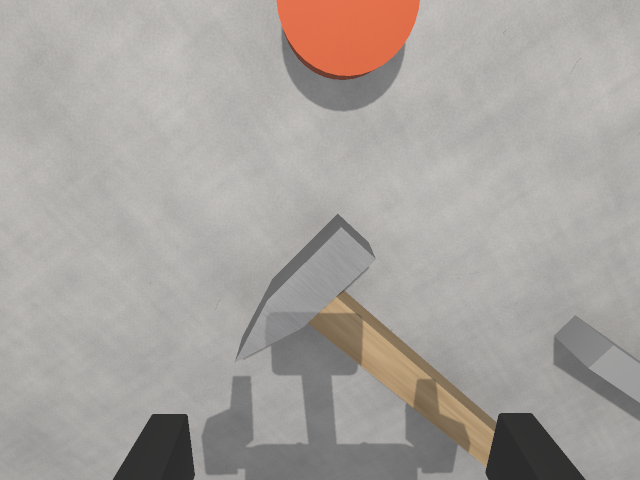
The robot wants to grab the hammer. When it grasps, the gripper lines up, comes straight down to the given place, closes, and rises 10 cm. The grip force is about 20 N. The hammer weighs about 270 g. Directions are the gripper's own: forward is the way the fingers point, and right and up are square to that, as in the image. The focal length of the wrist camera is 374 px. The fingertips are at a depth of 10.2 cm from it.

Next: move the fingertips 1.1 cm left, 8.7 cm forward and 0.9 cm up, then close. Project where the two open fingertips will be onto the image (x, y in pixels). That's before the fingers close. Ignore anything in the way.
(221, 276) and (391, 278)

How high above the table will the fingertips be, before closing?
0.9 cm

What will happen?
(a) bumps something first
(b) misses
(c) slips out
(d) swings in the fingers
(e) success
e

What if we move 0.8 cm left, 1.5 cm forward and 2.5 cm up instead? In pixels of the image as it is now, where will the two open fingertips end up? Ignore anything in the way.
(169, 335) and (456, 336)

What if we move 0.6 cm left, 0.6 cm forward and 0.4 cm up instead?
(175, 418) and (463, 417)

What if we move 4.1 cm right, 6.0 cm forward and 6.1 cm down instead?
(327, 435) and (496, 435)
